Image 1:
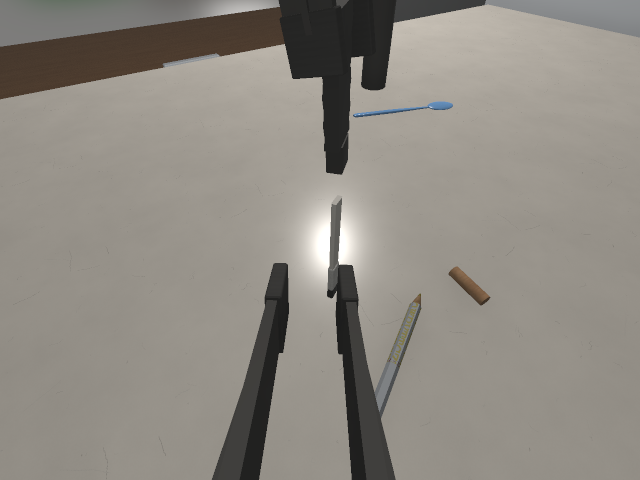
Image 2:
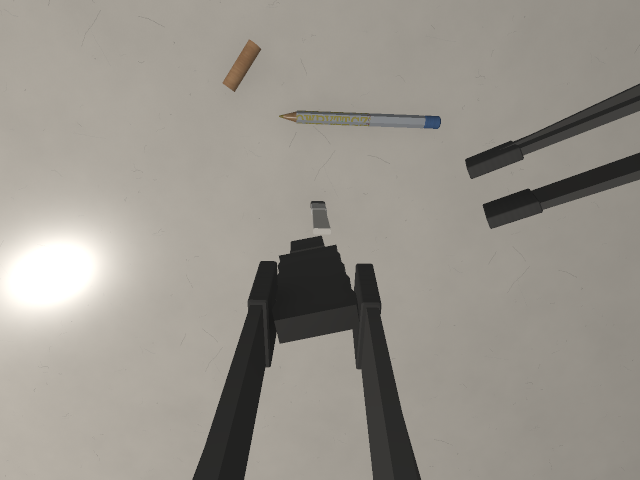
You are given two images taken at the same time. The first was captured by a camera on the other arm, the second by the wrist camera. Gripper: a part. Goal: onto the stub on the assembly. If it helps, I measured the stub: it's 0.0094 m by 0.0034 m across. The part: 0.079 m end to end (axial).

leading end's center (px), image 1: (337, 166)
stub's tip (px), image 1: (336, 200)
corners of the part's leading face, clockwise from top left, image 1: (332, 157), (348, 159), (342, 175), (325, 172)
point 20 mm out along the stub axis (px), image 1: (338, 172)
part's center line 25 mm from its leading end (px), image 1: (337, 126)
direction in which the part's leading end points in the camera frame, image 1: [0.04, 0.67, 0.74]
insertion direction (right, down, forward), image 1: [0.00, 0.69, 0.73]
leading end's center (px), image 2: (307, 247)
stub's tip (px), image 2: (322, 231)
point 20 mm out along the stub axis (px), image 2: (323, 240)
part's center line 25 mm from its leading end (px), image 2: (310, 264)
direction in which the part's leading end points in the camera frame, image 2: [-0.08, -0.24, 0.97]
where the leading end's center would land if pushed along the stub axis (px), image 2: (308, 238)
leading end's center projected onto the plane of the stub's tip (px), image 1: (336, 191)

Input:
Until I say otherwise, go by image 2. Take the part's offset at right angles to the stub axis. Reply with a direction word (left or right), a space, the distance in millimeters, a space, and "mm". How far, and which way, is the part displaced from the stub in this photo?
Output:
left 7.5 mm

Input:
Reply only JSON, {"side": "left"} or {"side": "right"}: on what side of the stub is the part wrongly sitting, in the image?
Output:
{"side": "left"}

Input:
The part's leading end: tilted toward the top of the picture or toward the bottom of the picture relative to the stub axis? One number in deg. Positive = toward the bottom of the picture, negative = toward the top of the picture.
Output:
-1

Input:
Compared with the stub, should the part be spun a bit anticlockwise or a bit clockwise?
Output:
clockwise

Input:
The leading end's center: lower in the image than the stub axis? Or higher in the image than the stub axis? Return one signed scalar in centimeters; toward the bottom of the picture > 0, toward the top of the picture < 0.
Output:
0.39

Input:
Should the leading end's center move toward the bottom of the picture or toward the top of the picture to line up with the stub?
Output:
up

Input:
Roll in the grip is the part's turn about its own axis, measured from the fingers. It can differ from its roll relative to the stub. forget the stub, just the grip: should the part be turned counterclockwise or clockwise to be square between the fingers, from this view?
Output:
clockwise

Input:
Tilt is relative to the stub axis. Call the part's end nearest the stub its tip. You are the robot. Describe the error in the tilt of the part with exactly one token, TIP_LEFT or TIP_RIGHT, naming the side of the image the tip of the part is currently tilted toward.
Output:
TIP_LEFT

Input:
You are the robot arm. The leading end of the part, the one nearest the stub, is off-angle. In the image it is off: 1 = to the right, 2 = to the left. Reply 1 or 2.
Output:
2
